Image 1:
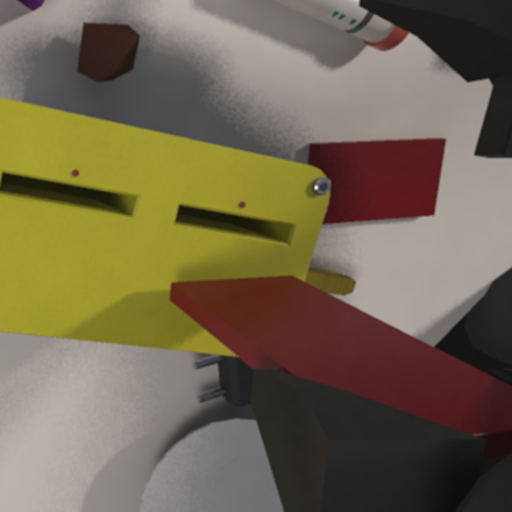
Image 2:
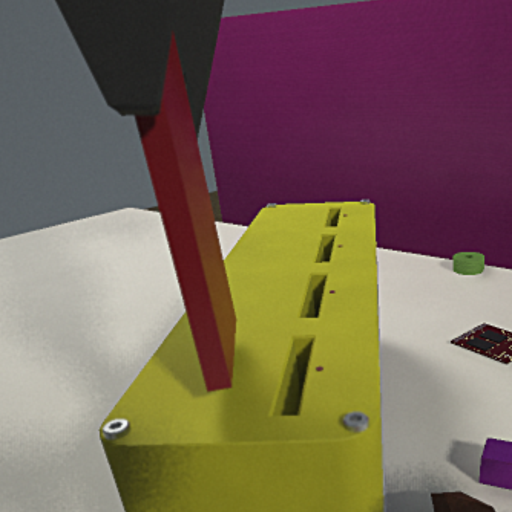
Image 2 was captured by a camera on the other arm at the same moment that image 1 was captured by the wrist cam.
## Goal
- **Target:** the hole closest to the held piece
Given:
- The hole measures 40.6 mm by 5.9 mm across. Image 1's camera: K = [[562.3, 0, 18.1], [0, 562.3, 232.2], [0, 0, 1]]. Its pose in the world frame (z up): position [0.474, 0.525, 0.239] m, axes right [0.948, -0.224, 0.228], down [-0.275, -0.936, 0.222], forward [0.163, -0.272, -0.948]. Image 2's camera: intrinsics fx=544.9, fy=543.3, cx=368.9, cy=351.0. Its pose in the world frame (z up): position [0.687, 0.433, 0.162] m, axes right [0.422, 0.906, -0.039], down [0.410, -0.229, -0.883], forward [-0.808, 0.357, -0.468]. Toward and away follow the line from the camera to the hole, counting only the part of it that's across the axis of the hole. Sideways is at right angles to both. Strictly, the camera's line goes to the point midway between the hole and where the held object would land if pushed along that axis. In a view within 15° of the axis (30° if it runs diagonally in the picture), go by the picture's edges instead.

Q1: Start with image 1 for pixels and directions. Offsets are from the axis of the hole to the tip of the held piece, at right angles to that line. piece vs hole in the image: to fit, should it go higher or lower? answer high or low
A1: high
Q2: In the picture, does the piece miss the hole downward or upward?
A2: It misses downward in the picture.
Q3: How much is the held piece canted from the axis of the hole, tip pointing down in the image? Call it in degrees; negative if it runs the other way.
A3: -2.8
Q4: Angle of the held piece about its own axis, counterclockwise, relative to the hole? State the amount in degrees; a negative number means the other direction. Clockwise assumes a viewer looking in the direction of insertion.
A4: 11.1
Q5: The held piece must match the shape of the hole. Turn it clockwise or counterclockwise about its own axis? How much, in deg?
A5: Clockwise, 11.1 degrees
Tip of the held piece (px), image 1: (231, 287)
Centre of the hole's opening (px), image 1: (236, 225)
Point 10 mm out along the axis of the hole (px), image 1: (256, 232)
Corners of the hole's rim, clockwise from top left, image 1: (180, 205), (293, 225), (288, 244), (175, 224)
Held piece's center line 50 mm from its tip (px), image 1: (362, 369)
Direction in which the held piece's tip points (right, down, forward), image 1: [-0.21, -0.27, 0.94]
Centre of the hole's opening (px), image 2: (295, 370)
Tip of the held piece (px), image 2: (223, 351)
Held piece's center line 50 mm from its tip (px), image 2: (175, 148)
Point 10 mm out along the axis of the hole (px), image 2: (291, 336)
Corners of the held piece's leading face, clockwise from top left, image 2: (217, 323), (236, 320), (232, 388), (207, 392)
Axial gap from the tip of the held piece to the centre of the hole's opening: 6.1 mm
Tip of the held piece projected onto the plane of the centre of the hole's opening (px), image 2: (227, 371)
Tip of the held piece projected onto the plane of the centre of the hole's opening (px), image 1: (220, 280)
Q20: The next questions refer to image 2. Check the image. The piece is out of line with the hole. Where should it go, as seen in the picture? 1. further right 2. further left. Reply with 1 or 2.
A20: 1
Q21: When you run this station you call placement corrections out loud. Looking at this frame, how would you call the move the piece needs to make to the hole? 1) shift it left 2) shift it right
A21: 2
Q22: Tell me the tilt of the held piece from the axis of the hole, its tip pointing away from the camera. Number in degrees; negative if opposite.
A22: -1.2
